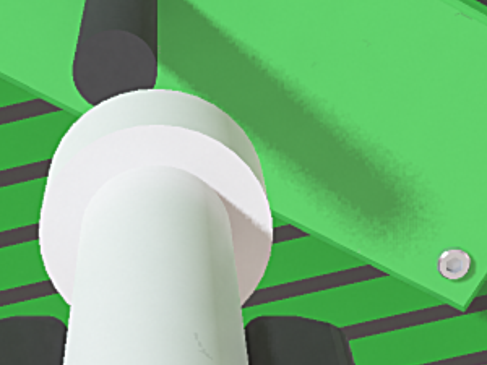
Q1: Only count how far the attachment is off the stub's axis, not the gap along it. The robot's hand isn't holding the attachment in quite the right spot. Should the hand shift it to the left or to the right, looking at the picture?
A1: It should shift it to the left.
